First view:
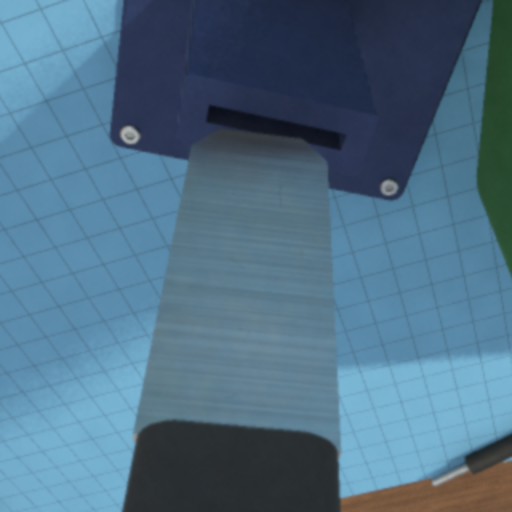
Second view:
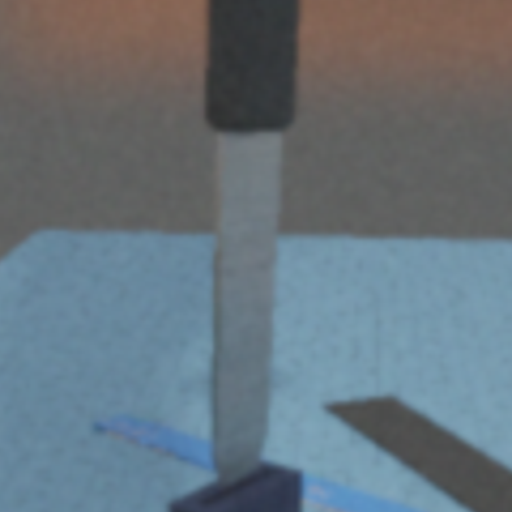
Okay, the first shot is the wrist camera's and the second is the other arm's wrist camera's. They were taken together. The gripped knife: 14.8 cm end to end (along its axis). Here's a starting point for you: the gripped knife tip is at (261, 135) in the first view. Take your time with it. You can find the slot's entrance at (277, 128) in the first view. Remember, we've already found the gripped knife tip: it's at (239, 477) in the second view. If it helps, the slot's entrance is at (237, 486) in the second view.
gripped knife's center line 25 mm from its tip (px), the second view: (242, 371)
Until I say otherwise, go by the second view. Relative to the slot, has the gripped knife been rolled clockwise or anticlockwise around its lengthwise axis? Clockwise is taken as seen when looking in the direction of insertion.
anticlockwise
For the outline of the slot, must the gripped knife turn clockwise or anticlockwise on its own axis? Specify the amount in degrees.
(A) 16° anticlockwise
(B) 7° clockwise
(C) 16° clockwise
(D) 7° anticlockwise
B
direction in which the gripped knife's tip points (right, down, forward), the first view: [0.00, -0.69, 0.72]
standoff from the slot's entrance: 1.2 mm
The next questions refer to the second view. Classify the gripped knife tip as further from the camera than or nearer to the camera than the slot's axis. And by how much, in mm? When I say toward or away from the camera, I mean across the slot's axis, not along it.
3.1 mm further
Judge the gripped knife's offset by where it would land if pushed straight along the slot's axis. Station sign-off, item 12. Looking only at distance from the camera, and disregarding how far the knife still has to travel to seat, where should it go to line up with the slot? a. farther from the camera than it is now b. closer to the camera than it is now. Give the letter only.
b
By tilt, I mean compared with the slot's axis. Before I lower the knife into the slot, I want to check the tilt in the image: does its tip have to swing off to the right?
Yes
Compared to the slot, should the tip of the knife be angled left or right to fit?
Right.
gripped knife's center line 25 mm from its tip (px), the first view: (255, 210)
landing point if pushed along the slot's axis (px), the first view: (261, 132)
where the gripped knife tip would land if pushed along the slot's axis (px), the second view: (239, 482)
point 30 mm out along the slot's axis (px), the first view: (283, 221)
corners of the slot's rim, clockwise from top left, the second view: (196, 502), (264, 469), (276, 472), (208, 506)
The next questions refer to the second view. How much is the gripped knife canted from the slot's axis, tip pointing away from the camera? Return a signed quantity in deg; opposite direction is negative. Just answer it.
-3
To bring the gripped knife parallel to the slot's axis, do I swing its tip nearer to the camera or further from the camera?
further
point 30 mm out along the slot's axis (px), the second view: (236, 359)
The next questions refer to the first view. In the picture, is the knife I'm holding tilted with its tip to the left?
No
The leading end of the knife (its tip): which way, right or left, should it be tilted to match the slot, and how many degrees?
Left, 3°
